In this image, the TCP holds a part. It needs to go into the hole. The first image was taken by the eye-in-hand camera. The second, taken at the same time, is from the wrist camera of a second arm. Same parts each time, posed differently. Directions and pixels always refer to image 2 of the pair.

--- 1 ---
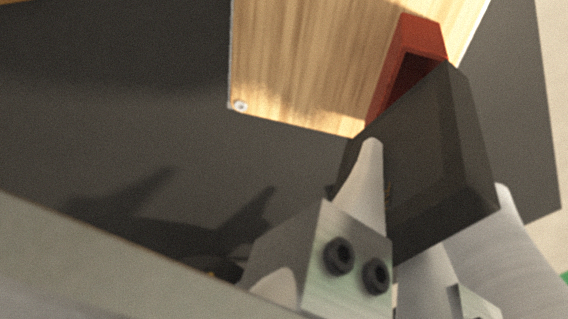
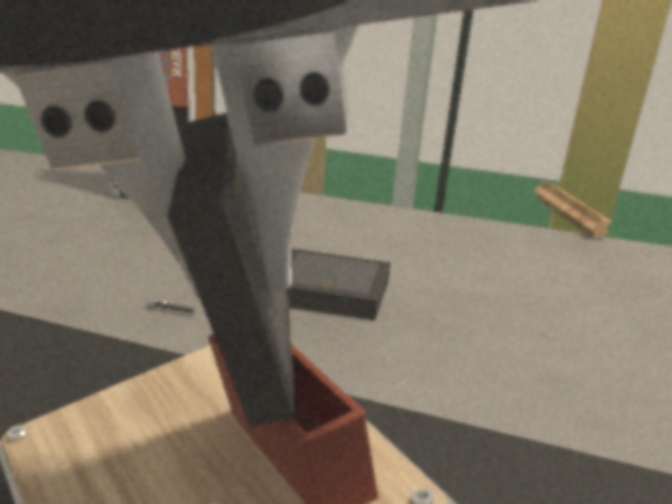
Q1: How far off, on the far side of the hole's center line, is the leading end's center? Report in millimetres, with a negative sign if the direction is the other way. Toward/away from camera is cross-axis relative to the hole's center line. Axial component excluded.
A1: 3.2
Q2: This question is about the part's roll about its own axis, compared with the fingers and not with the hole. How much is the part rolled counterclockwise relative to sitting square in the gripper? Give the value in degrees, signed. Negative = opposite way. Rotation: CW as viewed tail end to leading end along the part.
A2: 6
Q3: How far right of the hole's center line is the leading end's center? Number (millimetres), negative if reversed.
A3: -1.0
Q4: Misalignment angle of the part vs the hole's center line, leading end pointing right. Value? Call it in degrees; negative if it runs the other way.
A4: 4
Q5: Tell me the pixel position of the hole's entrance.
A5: [278, 369]
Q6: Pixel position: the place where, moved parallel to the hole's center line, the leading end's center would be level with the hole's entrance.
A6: [272, 363]

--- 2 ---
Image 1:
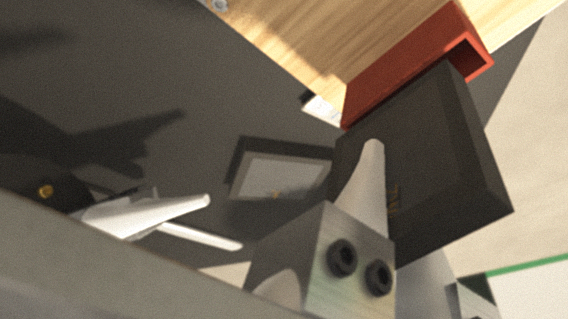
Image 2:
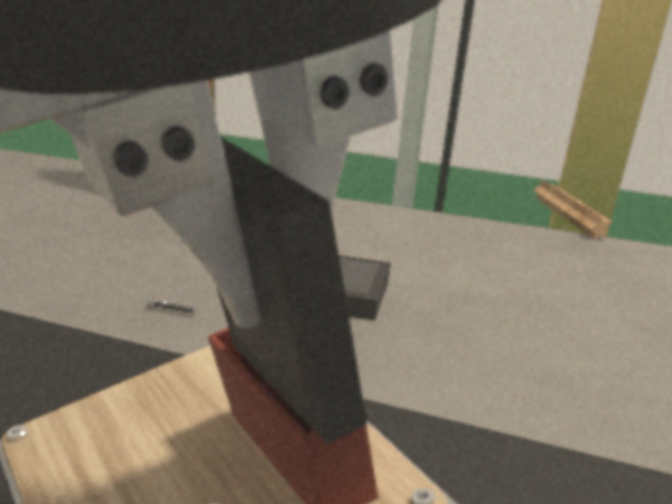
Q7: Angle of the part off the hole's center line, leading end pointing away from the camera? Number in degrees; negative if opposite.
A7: 0
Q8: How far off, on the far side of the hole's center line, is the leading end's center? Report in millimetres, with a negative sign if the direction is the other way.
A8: -6.9
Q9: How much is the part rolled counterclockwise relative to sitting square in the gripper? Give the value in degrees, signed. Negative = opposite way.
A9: 0
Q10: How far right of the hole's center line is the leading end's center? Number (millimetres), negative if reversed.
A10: 2.9
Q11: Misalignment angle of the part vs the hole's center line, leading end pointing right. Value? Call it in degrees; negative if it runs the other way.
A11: 0
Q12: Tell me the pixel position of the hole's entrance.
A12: [278, 369]
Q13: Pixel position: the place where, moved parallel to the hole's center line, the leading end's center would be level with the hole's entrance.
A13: [294, 383]
